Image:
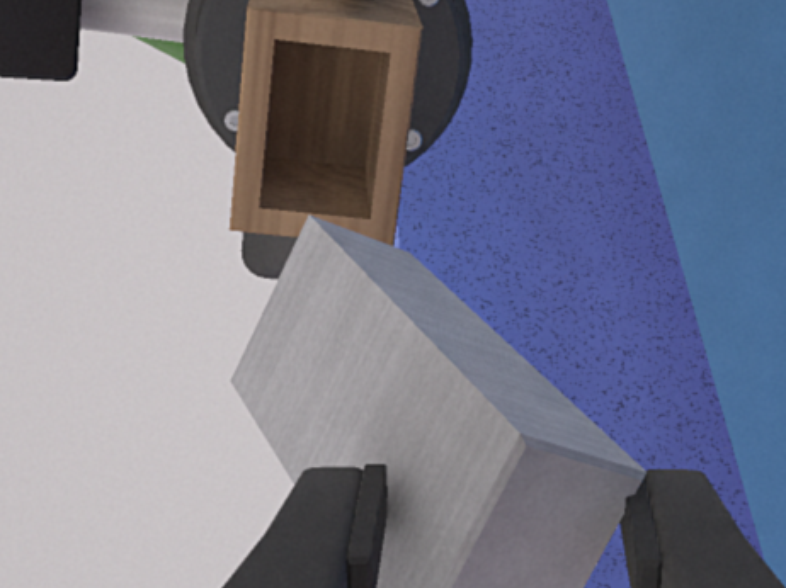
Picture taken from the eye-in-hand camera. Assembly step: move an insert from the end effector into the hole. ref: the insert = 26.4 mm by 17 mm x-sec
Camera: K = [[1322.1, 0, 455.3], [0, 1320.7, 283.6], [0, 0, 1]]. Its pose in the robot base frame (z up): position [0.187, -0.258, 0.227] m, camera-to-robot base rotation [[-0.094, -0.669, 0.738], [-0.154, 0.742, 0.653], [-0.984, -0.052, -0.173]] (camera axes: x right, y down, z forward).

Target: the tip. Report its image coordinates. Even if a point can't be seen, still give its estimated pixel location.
(319, 314)
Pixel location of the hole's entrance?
(323, 131)
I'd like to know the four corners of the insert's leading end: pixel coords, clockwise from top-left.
(309, 219), (401, 253), (328, 402), (235, 375)
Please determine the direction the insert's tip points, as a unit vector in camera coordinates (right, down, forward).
[-0.41, -0.37, 0.83]
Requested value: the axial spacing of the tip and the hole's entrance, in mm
27.7
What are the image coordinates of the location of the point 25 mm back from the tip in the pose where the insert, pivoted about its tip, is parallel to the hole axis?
(318, 391)
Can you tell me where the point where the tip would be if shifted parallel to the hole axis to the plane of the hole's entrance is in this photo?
(319, 247)
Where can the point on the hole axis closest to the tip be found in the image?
(323, 184)
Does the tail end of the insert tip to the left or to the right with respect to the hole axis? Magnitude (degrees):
19° right
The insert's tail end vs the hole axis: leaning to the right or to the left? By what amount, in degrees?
19° right
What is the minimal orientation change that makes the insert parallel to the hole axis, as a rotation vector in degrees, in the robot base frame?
[-7, 18, 0]
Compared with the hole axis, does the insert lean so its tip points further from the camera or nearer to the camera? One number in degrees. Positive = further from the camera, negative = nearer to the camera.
-2
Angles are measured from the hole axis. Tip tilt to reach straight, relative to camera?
2° away from the camera.
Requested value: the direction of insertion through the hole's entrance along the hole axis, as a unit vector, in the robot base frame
[0.94, 0.35, -0.05]
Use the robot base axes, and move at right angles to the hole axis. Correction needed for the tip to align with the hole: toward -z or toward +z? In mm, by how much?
0.8 mm +z
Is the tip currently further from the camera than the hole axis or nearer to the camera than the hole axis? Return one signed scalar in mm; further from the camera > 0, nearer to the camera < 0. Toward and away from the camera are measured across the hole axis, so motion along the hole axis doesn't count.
19.4
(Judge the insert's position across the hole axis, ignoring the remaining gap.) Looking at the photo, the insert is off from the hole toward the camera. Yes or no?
No
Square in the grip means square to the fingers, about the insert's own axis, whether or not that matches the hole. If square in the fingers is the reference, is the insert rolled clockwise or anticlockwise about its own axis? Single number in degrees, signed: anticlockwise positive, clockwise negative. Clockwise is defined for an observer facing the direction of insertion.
-30
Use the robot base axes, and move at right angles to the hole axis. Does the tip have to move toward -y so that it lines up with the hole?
yes
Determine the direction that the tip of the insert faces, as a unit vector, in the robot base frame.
[0.90, 0.33, 0.28]
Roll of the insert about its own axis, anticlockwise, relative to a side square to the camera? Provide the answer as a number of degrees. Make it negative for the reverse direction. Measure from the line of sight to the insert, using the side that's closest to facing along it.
28
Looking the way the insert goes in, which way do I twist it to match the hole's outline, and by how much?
Counterclockwise, 20°
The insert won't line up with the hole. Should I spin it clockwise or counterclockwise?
Spin it 20° counterclockwise.
